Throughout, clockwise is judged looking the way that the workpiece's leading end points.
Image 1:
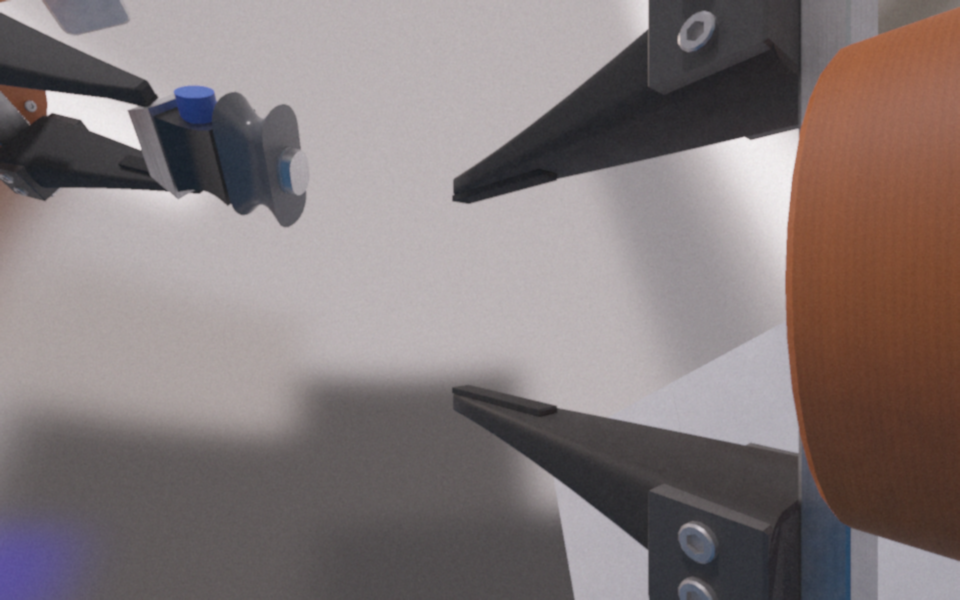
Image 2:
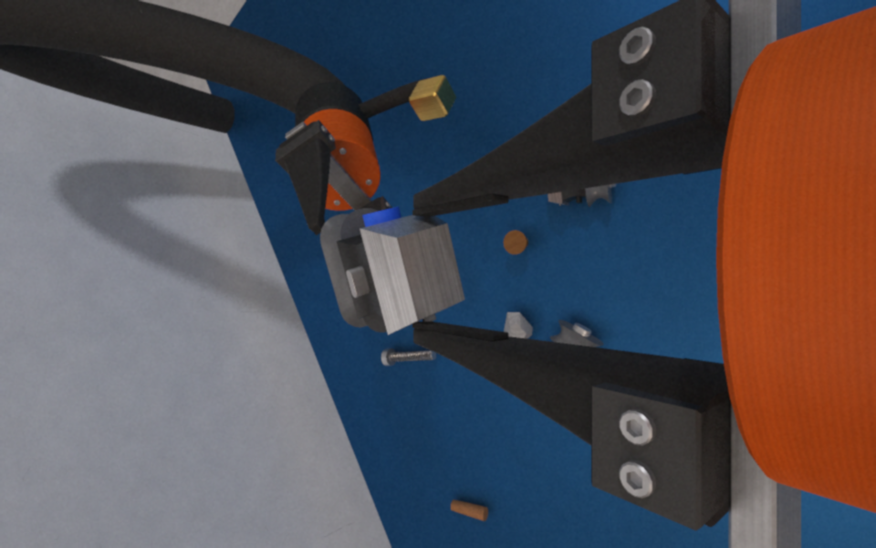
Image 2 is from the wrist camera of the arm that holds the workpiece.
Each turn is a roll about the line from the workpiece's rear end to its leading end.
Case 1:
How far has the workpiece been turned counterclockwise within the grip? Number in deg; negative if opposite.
+17
